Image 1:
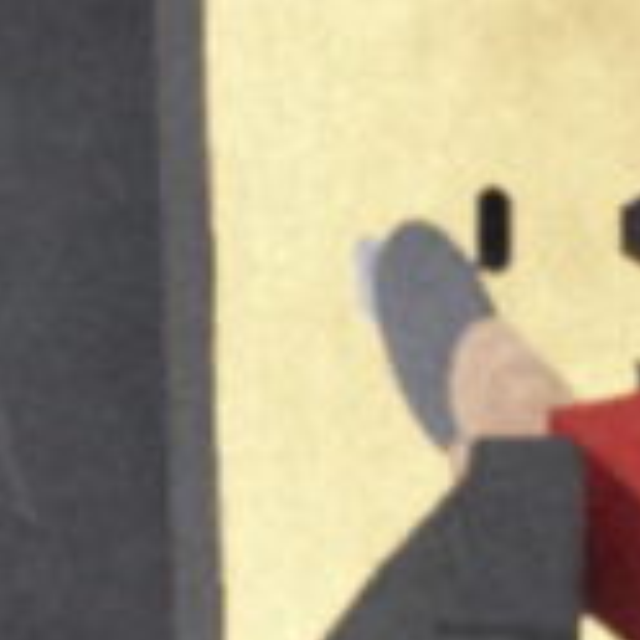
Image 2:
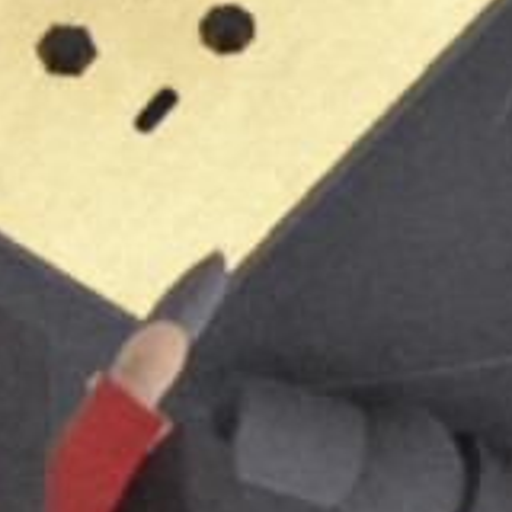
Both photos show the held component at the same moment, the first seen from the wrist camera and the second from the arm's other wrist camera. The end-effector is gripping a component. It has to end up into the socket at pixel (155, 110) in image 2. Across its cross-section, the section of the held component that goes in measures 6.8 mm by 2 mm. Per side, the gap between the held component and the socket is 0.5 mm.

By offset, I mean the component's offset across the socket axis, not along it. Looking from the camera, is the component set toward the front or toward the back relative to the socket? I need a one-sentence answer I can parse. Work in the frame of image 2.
It is set toward the back.

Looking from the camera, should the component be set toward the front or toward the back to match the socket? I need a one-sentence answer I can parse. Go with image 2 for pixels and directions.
It should be set toward the front.

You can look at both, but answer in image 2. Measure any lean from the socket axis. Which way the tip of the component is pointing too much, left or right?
It points too much to the right.

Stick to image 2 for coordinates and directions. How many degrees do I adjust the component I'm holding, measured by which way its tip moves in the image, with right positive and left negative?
-14°

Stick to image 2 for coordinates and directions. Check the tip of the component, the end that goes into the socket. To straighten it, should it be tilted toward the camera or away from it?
Toward the camera

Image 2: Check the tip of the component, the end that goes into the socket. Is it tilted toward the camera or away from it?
Away from it

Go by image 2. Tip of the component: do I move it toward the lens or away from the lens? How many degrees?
Toward the lens, 17°

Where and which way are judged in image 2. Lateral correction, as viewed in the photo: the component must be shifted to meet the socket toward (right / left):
Left

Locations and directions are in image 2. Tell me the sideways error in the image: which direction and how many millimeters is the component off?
Right, 4 mm

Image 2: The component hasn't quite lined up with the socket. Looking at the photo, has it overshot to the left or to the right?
It has overshot to the right.
